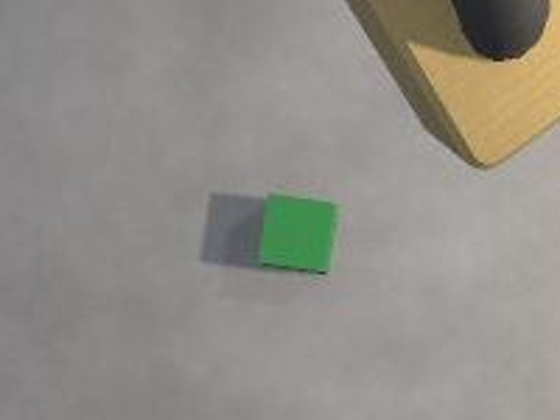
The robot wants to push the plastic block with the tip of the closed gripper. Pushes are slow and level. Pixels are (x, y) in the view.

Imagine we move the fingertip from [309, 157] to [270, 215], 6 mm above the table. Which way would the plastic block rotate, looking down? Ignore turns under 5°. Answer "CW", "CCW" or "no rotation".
CCW
